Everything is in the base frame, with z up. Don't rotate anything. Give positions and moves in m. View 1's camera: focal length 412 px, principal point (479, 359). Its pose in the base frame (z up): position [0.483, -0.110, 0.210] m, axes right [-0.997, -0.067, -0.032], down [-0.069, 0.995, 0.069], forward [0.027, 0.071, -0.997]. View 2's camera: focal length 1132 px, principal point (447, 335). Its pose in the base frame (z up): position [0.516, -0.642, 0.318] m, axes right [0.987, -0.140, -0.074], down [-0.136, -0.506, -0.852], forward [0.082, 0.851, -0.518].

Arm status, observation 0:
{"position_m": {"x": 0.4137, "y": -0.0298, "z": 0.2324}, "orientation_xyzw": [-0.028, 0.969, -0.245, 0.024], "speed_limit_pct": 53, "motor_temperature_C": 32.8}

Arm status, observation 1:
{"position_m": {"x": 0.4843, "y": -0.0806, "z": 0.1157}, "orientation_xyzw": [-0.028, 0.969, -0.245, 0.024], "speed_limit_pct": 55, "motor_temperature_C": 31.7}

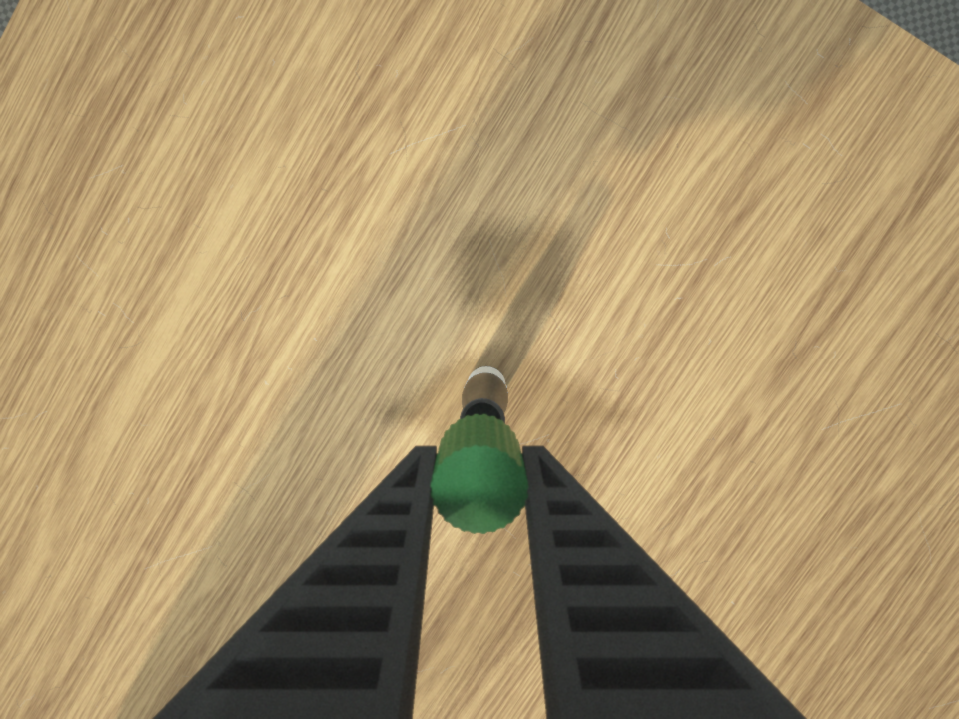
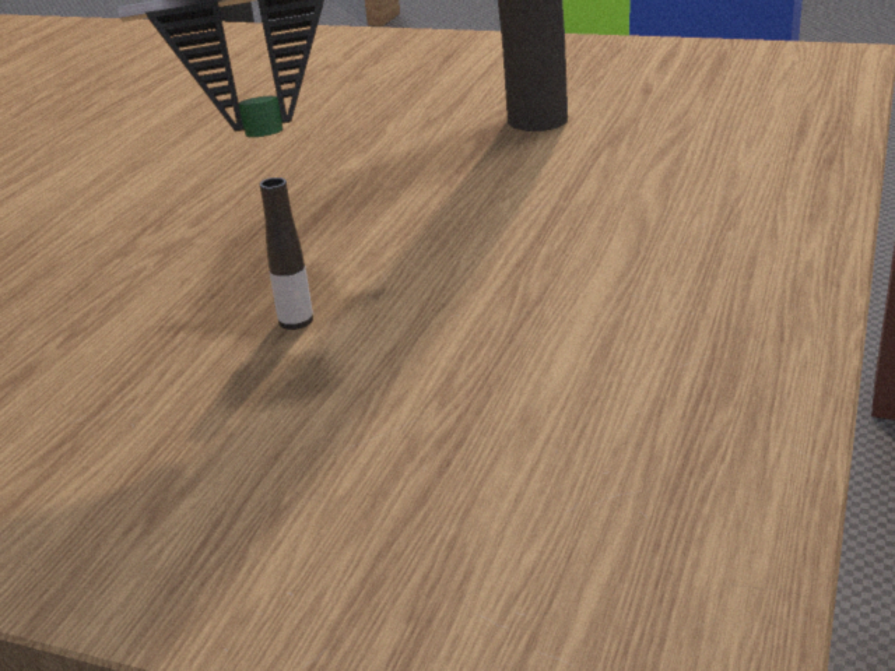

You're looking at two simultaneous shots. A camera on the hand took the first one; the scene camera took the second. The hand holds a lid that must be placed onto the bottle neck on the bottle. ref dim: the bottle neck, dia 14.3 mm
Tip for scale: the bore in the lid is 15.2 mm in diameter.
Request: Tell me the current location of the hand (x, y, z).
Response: {"x": 0.4843, "y": -0.0806, "z": 0.1157}

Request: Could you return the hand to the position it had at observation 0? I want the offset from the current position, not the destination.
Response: {"x": -0.0706, "y": 0.0508, "z": 0.1167}

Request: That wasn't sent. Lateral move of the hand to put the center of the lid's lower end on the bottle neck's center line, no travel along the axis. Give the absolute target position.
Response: {"x": 0.4844, "y": -0.0822, "z": 0.1157}
